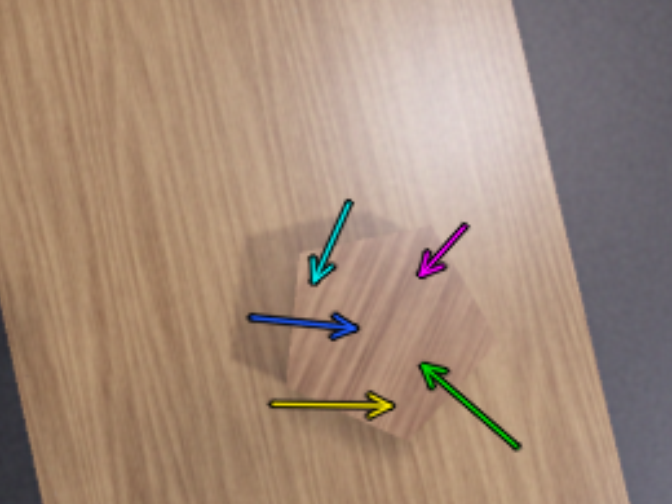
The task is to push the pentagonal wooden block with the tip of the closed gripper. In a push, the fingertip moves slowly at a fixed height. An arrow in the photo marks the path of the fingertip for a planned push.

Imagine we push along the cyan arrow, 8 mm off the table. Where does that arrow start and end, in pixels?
From (349, 202) to (314, 281)

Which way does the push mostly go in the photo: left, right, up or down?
down

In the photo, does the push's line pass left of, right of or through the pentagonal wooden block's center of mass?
Left of it

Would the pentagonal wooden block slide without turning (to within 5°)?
No.
